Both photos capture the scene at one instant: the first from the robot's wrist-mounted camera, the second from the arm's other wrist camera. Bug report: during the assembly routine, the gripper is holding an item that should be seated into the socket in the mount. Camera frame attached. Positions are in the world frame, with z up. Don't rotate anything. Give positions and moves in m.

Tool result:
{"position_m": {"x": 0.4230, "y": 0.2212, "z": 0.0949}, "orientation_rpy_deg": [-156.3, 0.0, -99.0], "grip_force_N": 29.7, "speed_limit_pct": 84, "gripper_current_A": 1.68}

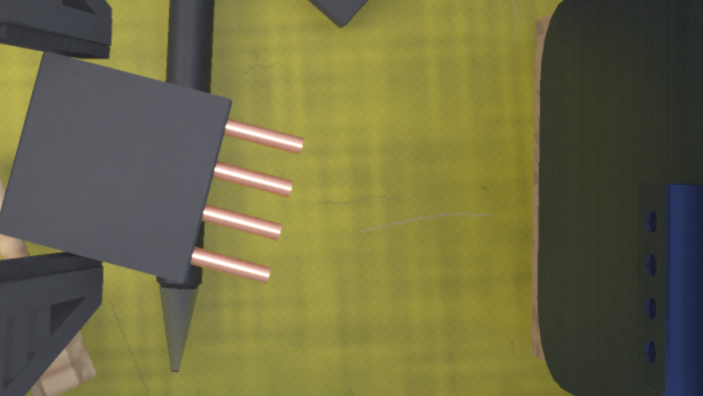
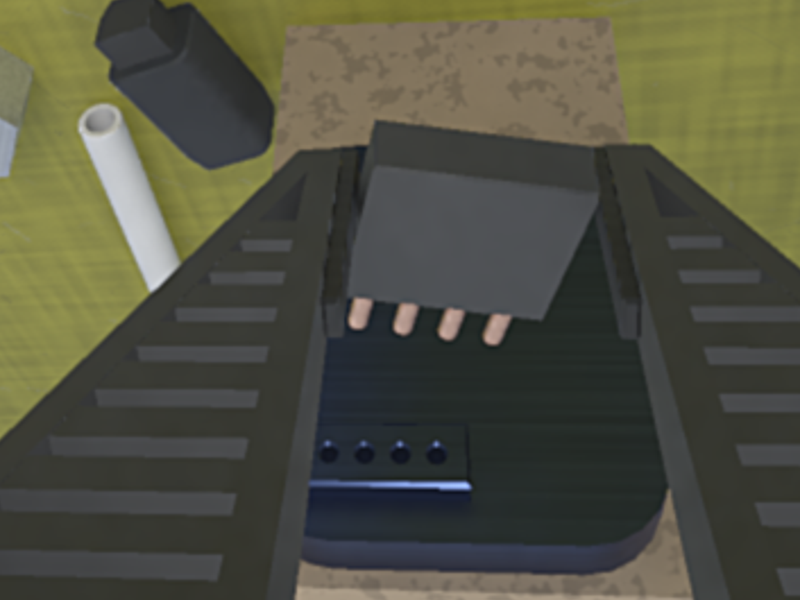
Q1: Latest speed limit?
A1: 84%
